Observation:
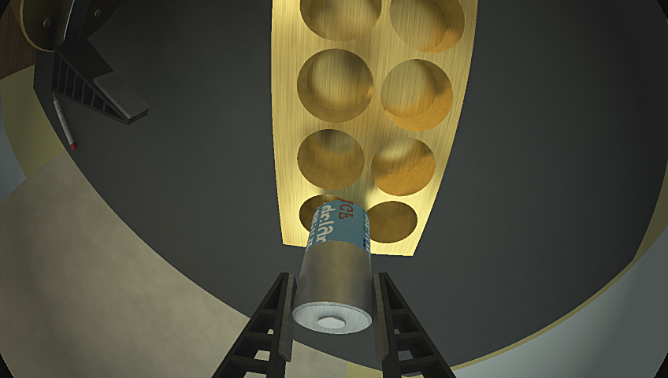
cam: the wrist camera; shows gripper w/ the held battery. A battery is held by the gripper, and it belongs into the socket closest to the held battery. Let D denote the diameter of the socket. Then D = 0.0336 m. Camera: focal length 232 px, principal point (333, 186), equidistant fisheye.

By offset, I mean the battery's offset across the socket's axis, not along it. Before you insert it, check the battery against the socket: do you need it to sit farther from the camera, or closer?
Closer
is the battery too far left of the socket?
no
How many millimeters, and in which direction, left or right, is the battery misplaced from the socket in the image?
8 mm, right
